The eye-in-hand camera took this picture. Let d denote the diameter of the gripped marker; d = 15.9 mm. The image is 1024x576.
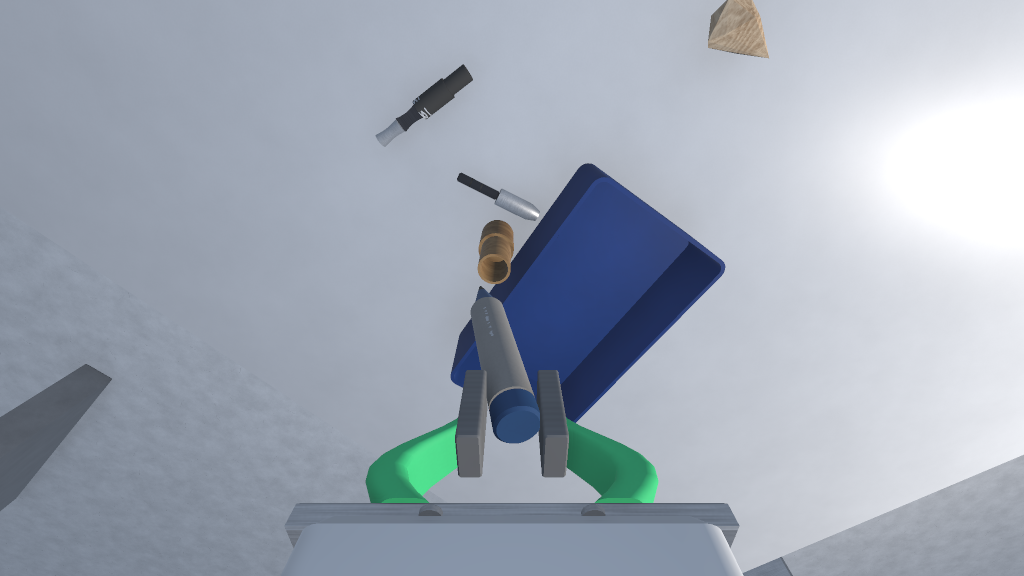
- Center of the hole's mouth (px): (494, 269)
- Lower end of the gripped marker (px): (480, 287)
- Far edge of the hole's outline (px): (492, 281)
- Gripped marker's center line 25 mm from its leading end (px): (486, 310)
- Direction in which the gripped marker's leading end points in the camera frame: [-0.19, -0.45, 0.87]
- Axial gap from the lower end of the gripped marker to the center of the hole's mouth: 26.4 mm
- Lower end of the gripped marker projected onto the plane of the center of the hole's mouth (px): (483, 267)
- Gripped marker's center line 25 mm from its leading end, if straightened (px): (476, 310)
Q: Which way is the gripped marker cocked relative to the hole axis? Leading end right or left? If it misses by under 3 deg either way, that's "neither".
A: Left
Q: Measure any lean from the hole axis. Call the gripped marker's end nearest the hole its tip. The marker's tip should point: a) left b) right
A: b
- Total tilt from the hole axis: 11 deg
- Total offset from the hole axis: 6.1 mm
